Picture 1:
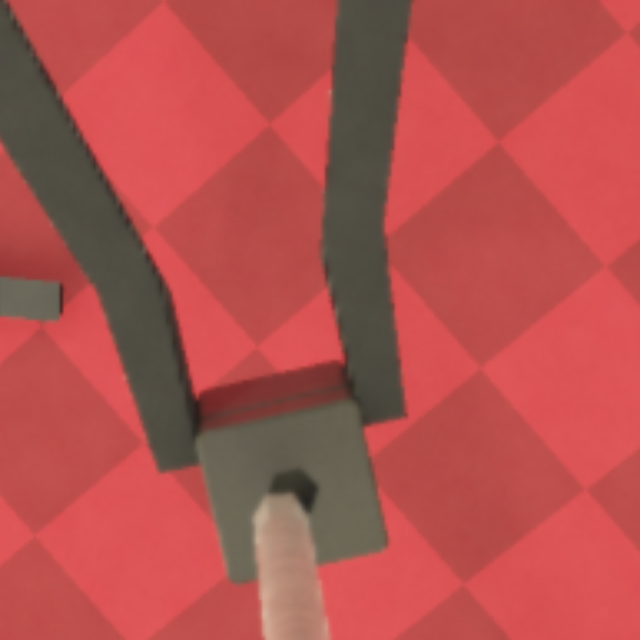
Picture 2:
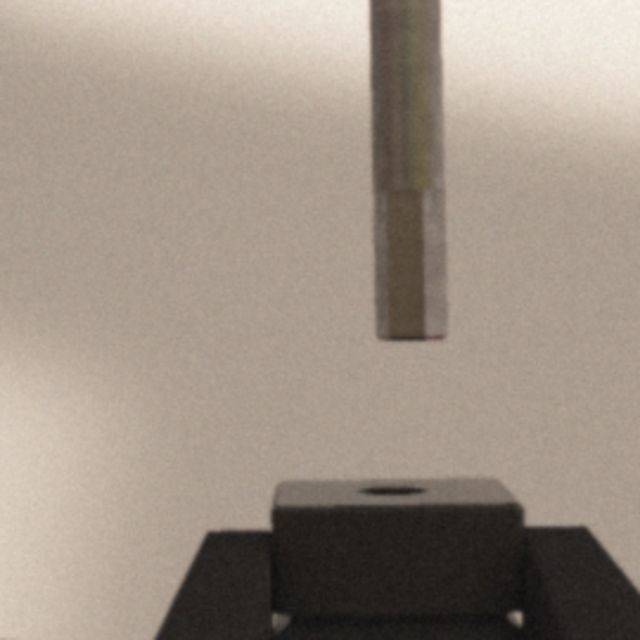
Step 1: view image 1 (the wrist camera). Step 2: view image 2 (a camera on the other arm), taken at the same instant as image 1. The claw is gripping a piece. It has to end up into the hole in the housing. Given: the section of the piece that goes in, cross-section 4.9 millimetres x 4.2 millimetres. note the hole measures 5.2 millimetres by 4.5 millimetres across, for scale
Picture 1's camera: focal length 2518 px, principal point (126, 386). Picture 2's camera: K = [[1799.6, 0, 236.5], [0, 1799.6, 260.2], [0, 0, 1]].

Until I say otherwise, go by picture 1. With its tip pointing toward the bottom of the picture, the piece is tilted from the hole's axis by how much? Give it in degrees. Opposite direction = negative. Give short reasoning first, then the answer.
Tip at (280, 516)
30 mm back along its center line: (291, 595)
If it were straight, that would be at (291, 595)
The difference has a component of 0.0 px toward the top of the picture
At about 12.09 px/mm, that's 0.0 / 12.09 = 0.0 mm
Its rear end leans asin(0.0 / 30) = 0° that way
So: 0
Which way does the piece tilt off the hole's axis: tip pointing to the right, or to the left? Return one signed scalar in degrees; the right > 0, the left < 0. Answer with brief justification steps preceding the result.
Tip at (280, 516)
30 mm back along its center line: (291, 595)
If it were straight, that would be at (291, 595)
The difference has a component of 0.0 px to the left
At about 12.37 px/mm, that's 0.0 / 12.37 = 0.0 mm
Its rear end leans asin(0.0 / 30) = 0° that way
So: 0
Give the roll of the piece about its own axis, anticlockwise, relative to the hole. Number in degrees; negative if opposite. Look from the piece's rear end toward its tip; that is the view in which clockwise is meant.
-11
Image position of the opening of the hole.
(292, 493)
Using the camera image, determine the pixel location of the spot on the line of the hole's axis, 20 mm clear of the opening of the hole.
(300, 539)
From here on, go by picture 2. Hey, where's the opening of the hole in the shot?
(392, 491)
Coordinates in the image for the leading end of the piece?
(411, 340)
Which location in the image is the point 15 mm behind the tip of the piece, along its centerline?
(407, 117)
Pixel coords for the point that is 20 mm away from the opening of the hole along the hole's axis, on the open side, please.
(386, 194)
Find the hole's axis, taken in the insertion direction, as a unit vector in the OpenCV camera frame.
[0.02, 1.00, -0.01]
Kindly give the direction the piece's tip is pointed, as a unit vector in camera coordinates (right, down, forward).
[0.02, 1.00, -0.01]
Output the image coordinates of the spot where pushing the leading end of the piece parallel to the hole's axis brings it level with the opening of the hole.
(414, 491)
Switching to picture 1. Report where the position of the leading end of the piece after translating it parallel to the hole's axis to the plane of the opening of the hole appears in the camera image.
(277, 493)
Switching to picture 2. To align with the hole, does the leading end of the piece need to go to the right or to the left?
Left
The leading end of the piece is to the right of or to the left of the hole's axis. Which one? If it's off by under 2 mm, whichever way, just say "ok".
ok
